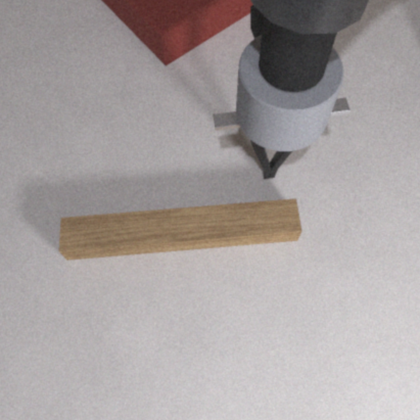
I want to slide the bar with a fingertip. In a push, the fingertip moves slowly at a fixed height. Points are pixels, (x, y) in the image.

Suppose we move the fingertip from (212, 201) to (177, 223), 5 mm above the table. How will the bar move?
It slides along with almost no turn.
